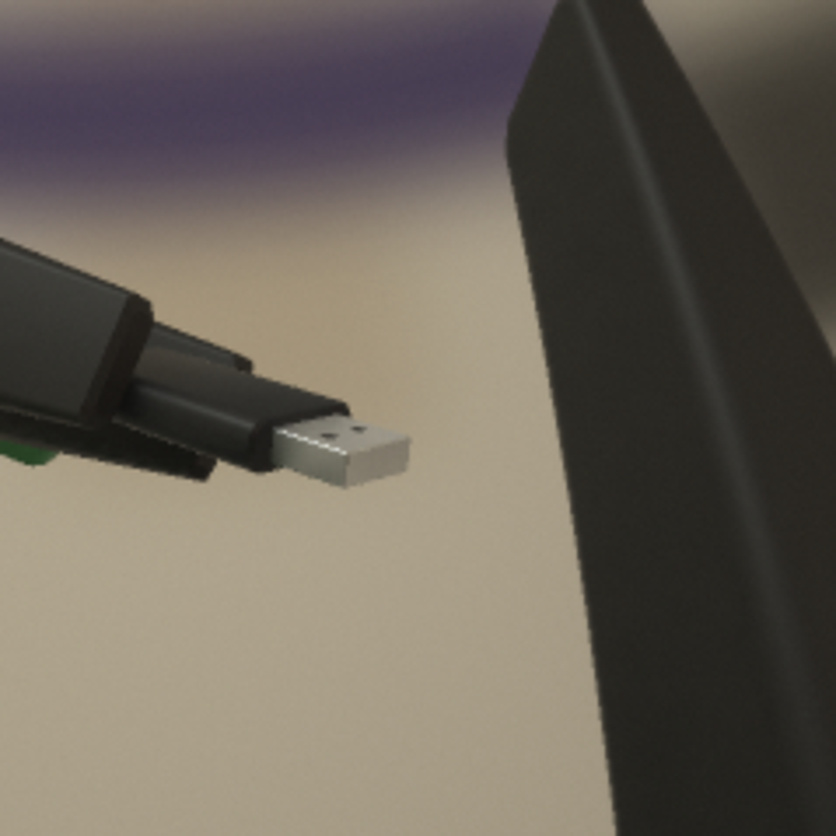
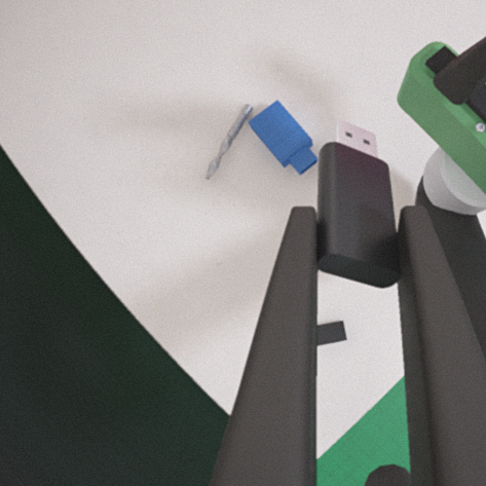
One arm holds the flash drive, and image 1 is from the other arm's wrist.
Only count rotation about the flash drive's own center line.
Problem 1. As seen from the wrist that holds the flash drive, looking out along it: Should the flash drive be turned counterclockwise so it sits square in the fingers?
Yes
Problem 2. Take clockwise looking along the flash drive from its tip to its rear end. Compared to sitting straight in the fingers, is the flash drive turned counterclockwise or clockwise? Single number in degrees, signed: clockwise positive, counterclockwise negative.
-28
